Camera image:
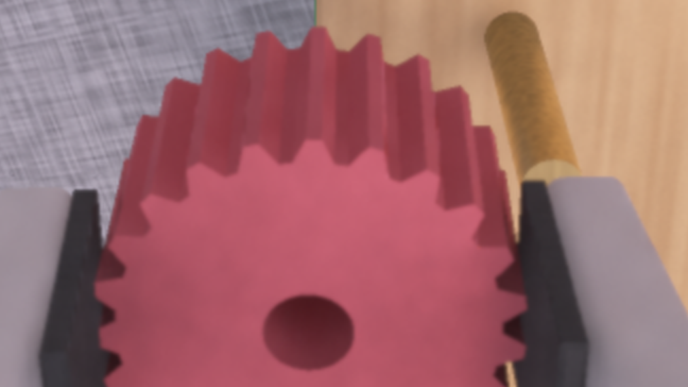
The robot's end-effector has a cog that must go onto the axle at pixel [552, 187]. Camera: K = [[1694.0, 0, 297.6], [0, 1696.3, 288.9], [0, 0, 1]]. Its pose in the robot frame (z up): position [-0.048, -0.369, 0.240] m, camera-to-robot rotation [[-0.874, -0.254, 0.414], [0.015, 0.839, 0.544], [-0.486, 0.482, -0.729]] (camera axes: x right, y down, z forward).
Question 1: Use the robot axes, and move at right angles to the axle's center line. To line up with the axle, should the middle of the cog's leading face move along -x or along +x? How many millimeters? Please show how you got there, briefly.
Move right ≈ 25.4 mm, along [-0.86, -0.16, -0.49]
Move farther from the camera ≈ 7.8 mm, along [-0.14, 0.99, -0.08]
x: 25.4 × -0.86 + 7.8 × -0.14 = -22.9 mm
Final answer: 22.9 mm -x
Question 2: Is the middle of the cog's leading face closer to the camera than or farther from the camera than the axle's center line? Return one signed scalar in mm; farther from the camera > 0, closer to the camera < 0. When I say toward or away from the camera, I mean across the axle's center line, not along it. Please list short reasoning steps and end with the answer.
Leading end at [313, 204], axle at [552, 187]
Gap along the axis ≈ 9.1 mm
Pushed straight on, it lands at [312, 162]
Its miss has a component of 62.2 px closer to the camera
Scale that way ≈ 7.97 px/mm
Offset = 62.2 / 7.97 = 7.8 mm
Final answer: -7.8
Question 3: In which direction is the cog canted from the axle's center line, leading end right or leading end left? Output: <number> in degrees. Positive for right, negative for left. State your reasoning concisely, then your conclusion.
Leading end at [313, 204]
20 mm back along its center line: [309, 311]
If it were straight, that would be at [317, 311]
The difference has a component of 7.5 px left
At about 10.55 px/mm, that's 7.5 / 10.55 = 0.7 mm
Its rear end leans asin(0.7 / 20) = 2° that way, so its leading end points right
Final answer: 2
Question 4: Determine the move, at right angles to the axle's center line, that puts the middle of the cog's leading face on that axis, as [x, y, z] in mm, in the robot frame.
[-22.9, 3.6, -13.0]
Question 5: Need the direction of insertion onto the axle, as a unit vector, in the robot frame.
[0.49, 0.00, -0.87]
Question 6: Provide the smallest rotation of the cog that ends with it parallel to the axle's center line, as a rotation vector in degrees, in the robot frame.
[0, -2, 0]
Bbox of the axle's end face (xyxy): [520, 160, 583, 214]
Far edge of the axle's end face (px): [555, 214]
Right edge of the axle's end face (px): [583, 182]
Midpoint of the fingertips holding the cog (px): [310, 274]
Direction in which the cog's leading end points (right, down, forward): [0.03, -0.55, 0.84]
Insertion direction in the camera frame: [-0.01, -0.54, 0.84]
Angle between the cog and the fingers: 2°
